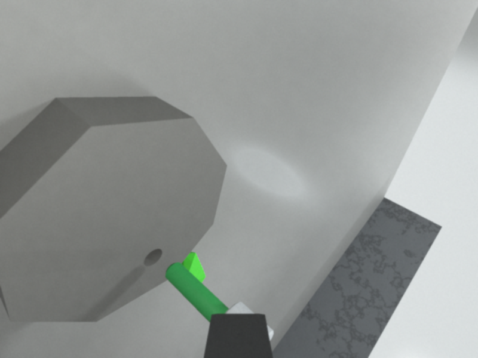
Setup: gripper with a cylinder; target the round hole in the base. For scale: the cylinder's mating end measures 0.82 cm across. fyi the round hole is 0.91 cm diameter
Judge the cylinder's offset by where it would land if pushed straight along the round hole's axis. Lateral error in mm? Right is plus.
2.3 mm
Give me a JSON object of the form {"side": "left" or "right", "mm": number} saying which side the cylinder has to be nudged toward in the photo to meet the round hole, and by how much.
{"side": "left", "mm": 2.3}
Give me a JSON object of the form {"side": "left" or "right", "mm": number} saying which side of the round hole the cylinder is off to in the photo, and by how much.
{"side": "right", "mm": 2.3}
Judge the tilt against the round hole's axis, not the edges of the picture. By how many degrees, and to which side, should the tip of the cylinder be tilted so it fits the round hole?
1.9° to the right
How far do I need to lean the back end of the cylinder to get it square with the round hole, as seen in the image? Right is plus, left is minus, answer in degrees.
-1.9°
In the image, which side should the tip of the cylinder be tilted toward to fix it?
Right
